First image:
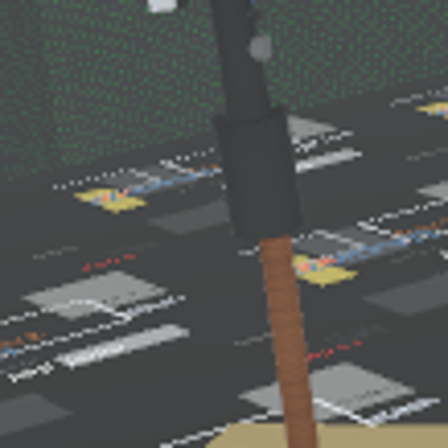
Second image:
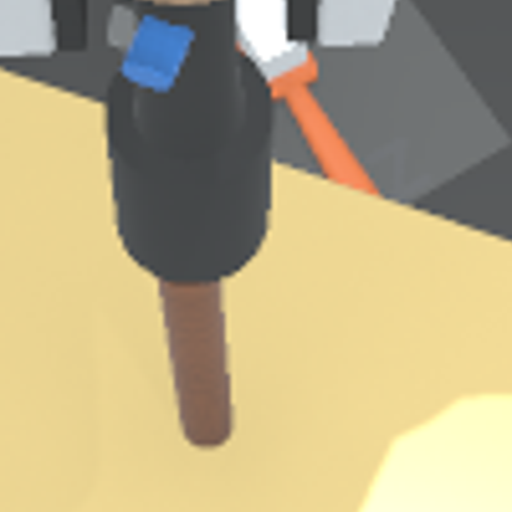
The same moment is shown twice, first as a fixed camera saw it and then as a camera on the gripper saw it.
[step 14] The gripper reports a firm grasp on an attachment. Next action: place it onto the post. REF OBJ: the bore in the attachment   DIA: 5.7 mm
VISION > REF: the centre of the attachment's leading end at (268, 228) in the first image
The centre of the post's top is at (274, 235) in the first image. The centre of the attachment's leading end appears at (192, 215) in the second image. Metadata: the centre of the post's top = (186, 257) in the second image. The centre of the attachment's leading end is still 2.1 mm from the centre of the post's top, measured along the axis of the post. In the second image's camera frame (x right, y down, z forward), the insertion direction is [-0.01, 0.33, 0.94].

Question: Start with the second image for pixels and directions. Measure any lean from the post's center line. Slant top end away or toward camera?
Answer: toward
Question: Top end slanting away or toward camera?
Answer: away
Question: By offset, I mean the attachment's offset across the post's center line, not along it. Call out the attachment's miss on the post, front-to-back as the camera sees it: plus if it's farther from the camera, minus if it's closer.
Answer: +3 mm
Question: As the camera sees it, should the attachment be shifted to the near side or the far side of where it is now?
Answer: the near side
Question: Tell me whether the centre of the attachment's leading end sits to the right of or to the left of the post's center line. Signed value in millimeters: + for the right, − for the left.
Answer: 1
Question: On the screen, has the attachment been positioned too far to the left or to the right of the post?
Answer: It has been positioned too far to the right.
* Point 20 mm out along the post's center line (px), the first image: (258, 122)
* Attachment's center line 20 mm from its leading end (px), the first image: (249, 116)
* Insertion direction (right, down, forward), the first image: [0.13, 0.99, 0.08]
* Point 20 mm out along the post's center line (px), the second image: (176, 169)
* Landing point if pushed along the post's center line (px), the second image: (193, 223)
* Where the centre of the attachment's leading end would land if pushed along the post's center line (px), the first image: (270, 240)
